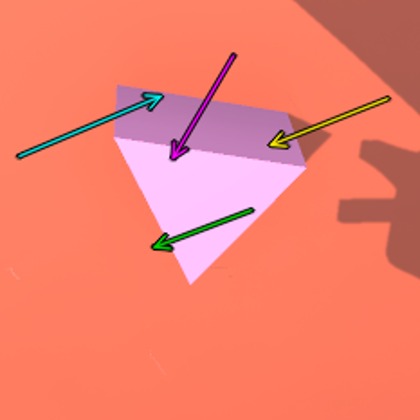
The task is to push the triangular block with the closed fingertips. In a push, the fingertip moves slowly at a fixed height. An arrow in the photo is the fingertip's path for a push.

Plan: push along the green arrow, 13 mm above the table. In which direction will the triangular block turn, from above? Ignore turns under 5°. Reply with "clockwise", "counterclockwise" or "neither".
clockwise

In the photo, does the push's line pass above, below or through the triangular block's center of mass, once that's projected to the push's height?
Below it

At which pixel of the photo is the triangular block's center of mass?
(200, 169)

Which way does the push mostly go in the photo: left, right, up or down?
left

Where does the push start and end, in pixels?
From (251, 210) to (154, 247)
